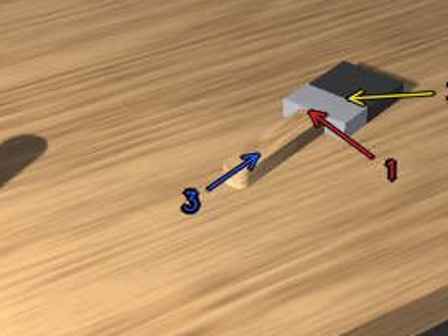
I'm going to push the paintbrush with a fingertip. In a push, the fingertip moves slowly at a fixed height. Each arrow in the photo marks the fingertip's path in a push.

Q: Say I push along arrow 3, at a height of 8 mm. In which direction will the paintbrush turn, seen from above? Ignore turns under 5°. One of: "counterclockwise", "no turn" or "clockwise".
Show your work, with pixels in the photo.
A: The push goes from [208, 188] to [257, 155].
In the photo, it goes mostly right.
The center of mass is at [319, 115].
The push's line passes through the center of mass.
Pushing right, through the center of mass, slides it with almost no turn.
Answer: no turn
